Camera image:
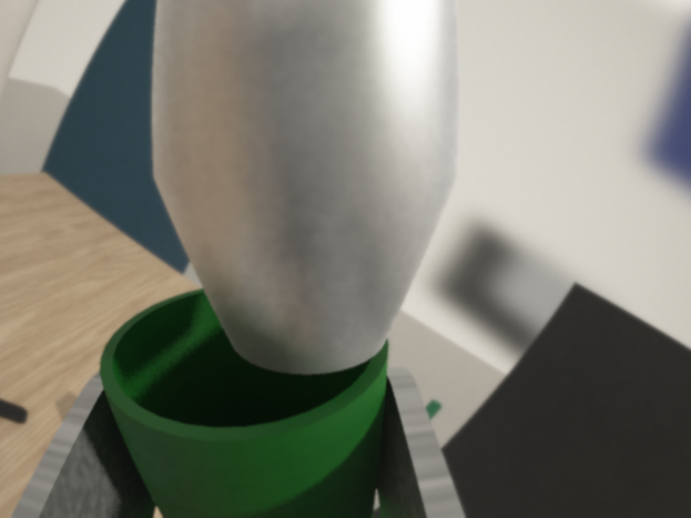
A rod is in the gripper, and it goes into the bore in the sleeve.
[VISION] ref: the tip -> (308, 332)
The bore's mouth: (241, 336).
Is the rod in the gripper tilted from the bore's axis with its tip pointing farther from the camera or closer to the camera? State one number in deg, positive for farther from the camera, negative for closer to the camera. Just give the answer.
-2.7
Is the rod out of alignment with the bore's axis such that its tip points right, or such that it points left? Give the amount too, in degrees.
1.4 degrees left
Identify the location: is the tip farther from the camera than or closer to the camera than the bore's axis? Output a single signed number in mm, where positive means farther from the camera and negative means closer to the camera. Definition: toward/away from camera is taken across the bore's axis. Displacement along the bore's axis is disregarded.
-3.7
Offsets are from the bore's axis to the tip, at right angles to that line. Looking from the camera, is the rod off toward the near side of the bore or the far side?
Near side
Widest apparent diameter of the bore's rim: 262 px
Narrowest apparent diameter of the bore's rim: 139 px
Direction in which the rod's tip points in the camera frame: [0.00, 0.97, 0.25]
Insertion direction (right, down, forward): [0.01, 0.96, 0.30]
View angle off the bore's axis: 60.4 degrees
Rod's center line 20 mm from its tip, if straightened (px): (301, 128)
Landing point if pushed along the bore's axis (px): (308, 348)
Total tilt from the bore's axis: 3.1 degrees
